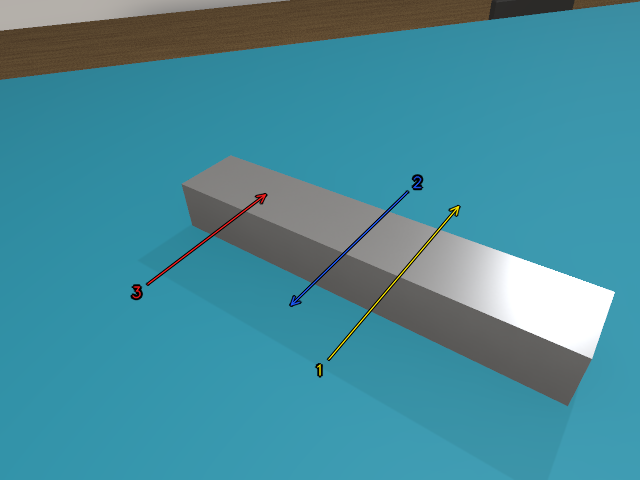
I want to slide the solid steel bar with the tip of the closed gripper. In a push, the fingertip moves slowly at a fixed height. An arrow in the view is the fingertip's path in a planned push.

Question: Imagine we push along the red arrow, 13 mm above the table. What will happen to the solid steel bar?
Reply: It slides, and turns clockwise by about 15° (seen from above).
